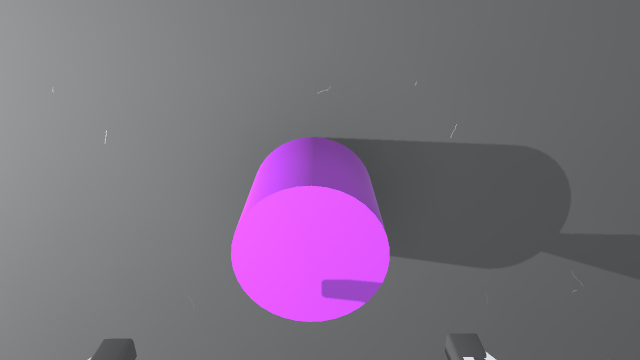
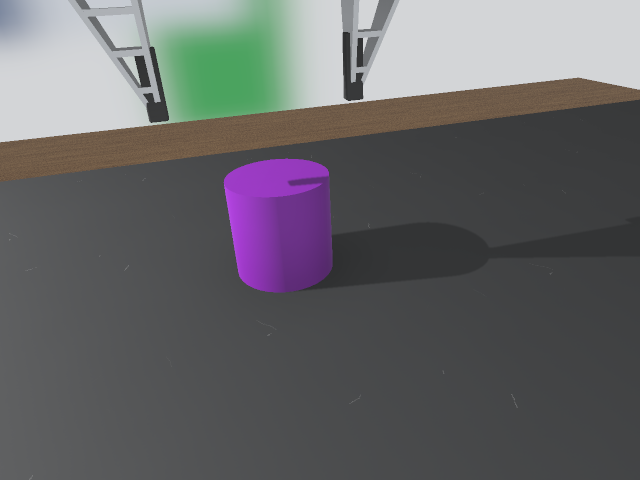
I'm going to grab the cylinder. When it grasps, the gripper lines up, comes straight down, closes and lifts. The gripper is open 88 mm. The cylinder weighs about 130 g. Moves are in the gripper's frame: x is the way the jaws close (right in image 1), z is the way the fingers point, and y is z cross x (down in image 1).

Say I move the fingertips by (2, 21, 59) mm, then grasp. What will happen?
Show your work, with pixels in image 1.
Open fingertips: (204, 282) and (407, 279)
Their height above the table: 36 mm
Way in: clear.
The fingers overlap it by 22 mm from their tips.
They meet a corner or a slope.
That's too steep for friction to hold.
Answer: It slips out as the fingers close.

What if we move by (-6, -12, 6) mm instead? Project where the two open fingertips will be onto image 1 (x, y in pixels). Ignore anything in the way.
(115, 299) and (421, 294)

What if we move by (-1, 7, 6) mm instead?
(145, 351) and (434, 347)

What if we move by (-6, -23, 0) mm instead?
(97, 280) and (430, 275)

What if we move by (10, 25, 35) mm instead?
(209, 328) and (438, 325)

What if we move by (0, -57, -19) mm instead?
(40, 190) and (501, 182)
